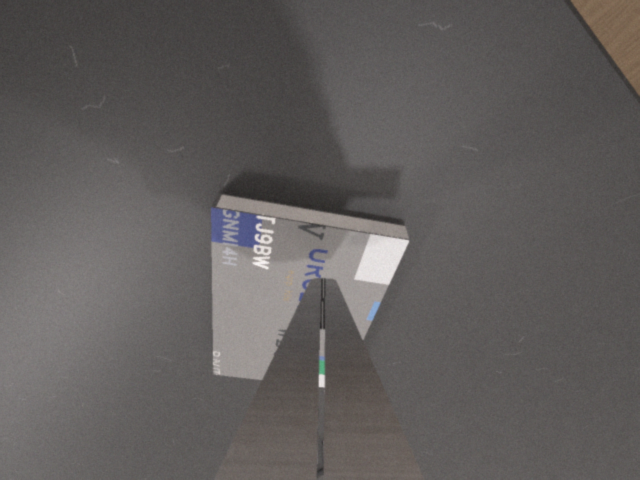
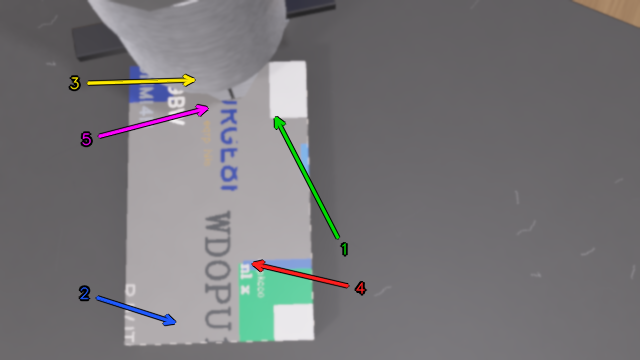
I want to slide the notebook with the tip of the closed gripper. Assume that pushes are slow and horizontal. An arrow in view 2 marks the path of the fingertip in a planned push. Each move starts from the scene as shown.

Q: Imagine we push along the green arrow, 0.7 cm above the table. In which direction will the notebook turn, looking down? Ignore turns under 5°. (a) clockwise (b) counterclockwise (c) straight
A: b

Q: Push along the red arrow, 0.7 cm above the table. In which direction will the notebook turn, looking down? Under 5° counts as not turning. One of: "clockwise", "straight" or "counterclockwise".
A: clockwise

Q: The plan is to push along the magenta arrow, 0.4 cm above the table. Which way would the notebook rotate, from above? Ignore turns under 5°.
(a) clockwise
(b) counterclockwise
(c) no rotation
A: a

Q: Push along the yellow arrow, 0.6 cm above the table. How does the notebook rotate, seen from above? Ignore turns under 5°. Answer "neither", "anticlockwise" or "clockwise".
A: clockwise
